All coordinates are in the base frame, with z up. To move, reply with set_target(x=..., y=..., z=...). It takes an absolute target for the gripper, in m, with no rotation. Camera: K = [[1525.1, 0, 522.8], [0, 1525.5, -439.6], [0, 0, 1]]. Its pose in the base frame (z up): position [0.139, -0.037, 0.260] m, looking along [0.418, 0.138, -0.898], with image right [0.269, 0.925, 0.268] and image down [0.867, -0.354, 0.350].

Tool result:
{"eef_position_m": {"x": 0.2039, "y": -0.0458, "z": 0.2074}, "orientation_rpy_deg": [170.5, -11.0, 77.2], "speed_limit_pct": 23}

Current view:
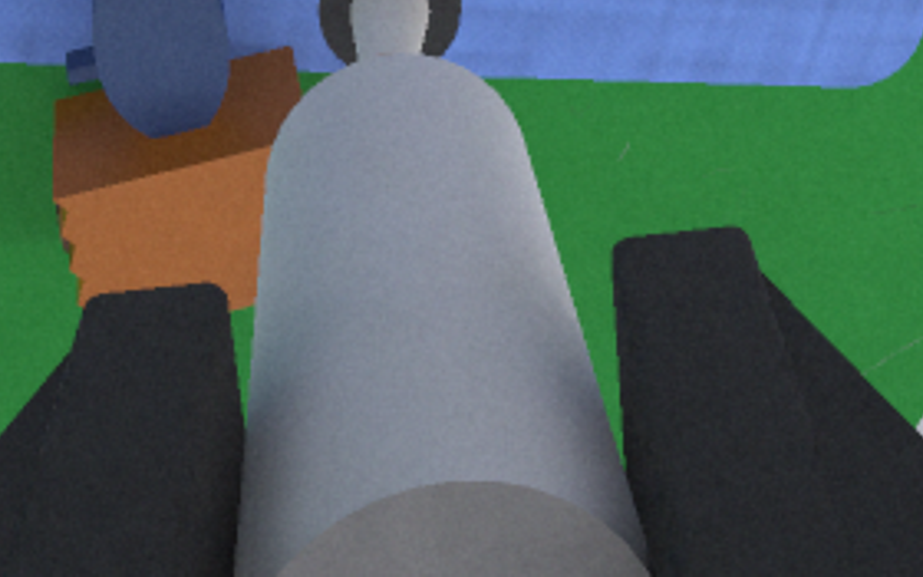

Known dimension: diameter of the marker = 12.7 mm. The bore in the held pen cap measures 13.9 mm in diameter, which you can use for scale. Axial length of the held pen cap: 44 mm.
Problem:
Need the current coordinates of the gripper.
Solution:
{"x": 0.2039, "y": -0.0458, "z": 0.2074}
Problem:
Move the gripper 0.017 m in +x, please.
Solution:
set_target(x=0.2209, y=-0.0458, z=0.2074)
